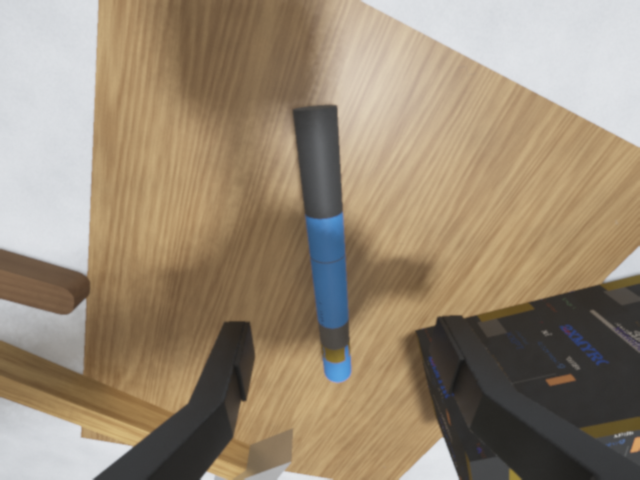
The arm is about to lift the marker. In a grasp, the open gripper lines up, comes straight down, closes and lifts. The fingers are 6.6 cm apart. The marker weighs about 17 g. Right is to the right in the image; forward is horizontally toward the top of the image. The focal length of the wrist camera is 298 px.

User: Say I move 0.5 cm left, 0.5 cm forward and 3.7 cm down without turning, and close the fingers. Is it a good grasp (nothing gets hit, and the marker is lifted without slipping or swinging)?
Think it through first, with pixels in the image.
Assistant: Open fingertips: (254, 270) and (395, 267)
Their height above the table: 0.7 cm
Way in: clear.
The fingers overlap it by 0.9 cm from their tips.
Width at the pads: 1.6 cm
Once gripped, the pads press on it head-on.
Weight: about 17 g
Center of mass: (328, 269), 0.0 cm horizontally from the middle of where it's gripped
The pads can hold that.
Answer: Yes
